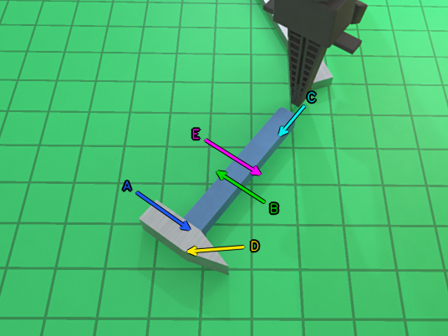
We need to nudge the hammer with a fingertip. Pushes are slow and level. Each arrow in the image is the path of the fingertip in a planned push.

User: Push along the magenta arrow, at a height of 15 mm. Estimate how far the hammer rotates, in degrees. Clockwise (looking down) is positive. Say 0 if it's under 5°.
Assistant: 21
